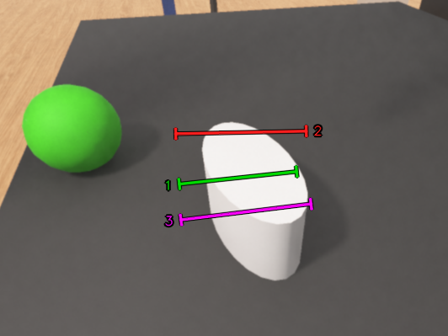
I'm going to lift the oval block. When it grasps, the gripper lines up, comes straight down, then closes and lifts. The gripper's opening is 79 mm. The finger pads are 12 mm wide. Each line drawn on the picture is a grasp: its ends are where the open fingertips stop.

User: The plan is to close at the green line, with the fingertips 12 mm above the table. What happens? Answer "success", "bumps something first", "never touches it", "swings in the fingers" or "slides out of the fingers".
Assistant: success
